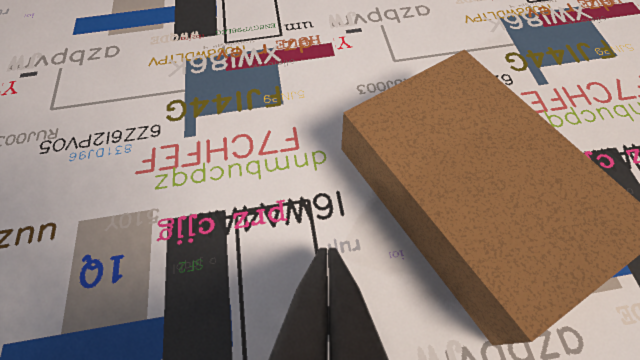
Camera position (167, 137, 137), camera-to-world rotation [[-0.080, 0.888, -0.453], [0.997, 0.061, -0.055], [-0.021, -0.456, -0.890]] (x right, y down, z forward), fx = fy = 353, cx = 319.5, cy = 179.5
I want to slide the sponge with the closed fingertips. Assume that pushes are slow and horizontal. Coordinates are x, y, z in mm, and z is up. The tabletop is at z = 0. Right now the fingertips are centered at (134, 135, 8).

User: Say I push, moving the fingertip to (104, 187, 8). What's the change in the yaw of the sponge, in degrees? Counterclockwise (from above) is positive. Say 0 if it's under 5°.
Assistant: 0

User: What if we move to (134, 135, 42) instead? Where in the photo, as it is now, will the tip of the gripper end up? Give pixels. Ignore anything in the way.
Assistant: (327, 227)

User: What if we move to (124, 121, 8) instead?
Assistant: (293, 229)
